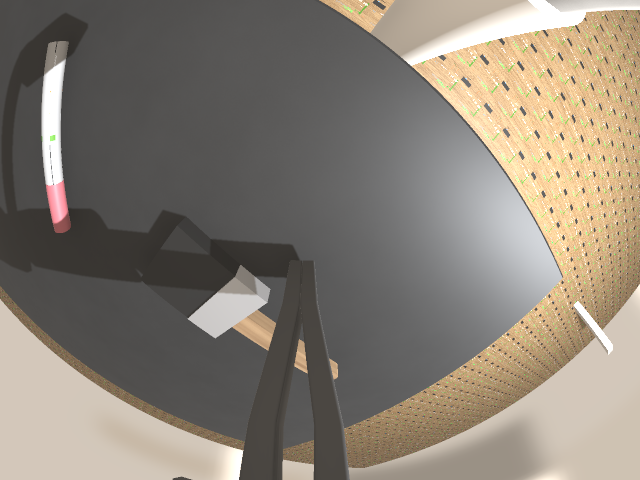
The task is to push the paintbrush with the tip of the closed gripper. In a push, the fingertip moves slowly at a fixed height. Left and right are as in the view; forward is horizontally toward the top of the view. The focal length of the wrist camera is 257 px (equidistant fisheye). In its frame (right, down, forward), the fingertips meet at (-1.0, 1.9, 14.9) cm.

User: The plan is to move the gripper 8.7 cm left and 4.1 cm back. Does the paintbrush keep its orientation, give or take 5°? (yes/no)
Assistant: no

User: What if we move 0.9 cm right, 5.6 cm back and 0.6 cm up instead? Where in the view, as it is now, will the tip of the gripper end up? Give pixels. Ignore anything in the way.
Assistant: (318, 340)

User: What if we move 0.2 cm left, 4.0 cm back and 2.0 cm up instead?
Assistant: (301, 340)

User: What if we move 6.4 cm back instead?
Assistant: (306, 340)
